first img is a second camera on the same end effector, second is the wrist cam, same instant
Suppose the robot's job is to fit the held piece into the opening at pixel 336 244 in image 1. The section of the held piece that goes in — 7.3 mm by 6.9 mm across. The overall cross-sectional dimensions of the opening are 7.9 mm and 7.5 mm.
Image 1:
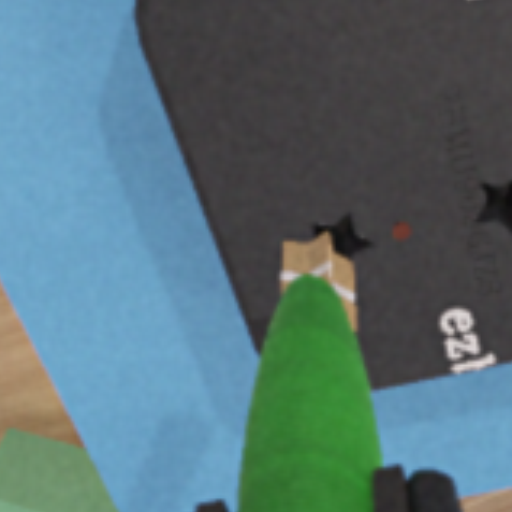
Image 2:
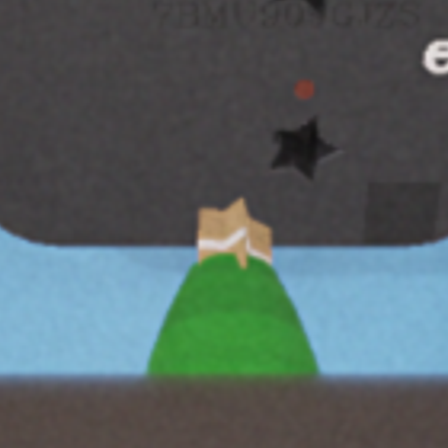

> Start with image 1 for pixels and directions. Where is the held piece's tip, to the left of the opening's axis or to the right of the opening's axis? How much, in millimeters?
Left, 2 mm

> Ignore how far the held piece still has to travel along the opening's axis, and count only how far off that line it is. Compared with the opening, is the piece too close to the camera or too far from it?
Too close

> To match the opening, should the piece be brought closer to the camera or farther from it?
Farther

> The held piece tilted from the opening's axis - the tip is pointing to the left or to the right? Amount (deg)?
0°
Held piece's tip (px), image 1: [314, 260]
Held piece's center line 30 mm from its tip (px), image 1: [314, 467]
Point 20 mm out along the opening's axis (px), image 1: [339, 354]
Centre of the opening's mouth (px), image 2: [301, 150]
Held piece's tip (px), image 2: [231, 227]
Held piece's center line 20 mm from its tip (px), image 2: [232, 353]
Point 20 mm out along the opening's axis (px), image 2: [312, 255]
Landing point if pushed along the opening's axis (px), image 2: [230, 155]
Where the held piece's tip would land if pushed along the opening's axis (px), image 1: [314, 187]

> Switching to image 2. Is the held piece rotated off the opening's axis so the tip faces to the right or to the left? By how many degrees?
0°
